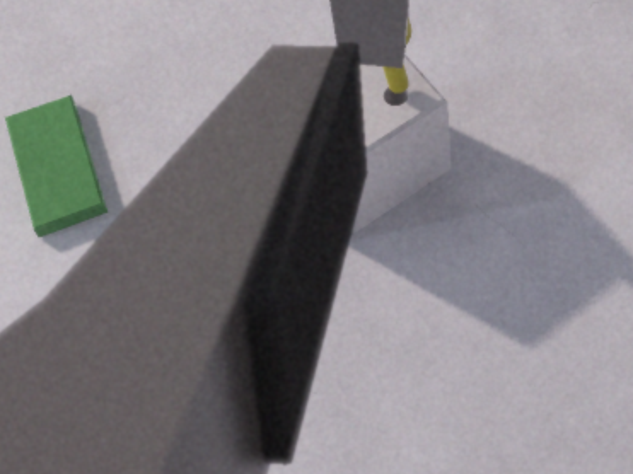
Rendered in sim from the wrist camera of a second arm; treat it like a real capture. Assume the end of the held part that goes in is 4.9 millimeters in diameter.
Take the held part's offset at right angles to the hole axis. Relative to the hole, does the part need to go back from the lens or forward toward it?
Forward toward the lens, 1.4 mm.
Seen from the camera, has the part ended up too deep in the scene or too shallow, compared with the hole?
Too deep
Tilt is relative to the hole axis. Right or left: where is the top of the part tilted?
left
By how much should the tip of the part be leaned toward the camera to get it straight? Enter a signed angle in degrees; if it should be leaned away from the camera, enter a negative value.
6°
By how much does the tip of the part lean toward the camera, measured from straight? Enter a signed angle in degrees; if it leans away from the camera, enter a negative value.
-6°
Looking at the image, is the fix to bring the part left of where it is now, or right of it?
The fix is to bring it left.
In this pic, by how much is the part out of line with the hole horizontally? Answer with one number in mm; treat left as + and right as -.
-1.0 mm
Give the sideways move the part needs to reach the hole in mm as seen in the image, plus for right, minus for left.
-1.0 mm
